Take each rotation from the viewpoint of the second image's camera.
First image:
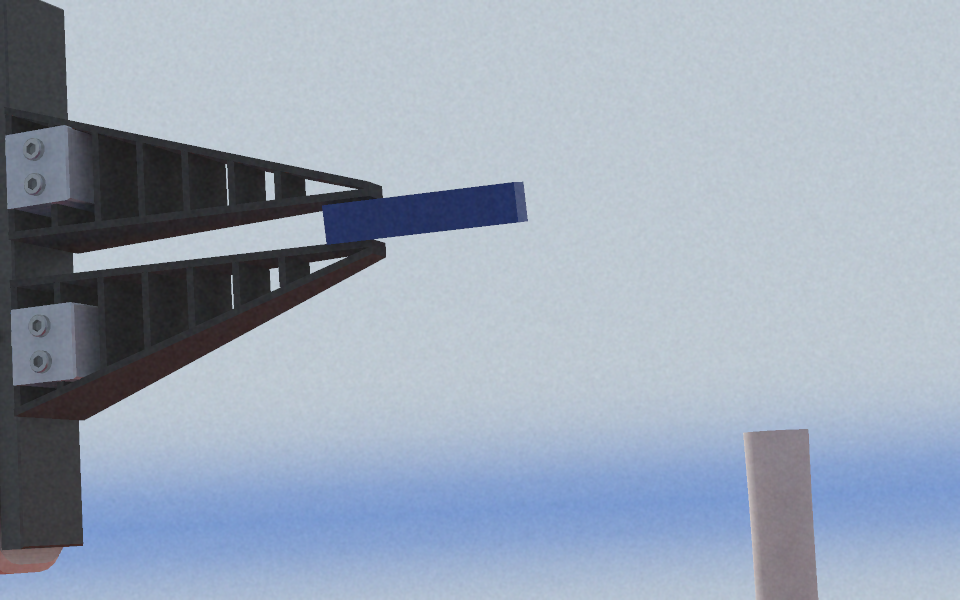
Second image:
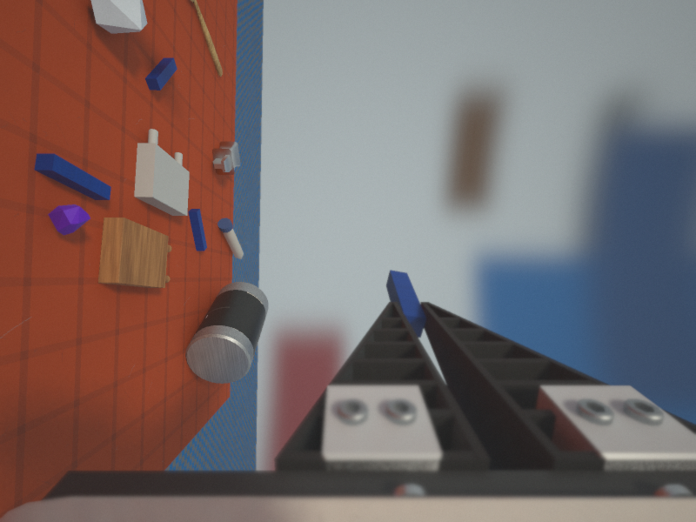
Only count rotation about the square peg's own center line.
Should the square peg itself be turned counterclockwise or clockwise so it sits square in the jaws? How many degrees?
10° counterclockwise
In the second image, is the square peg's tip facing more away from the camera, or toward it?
away
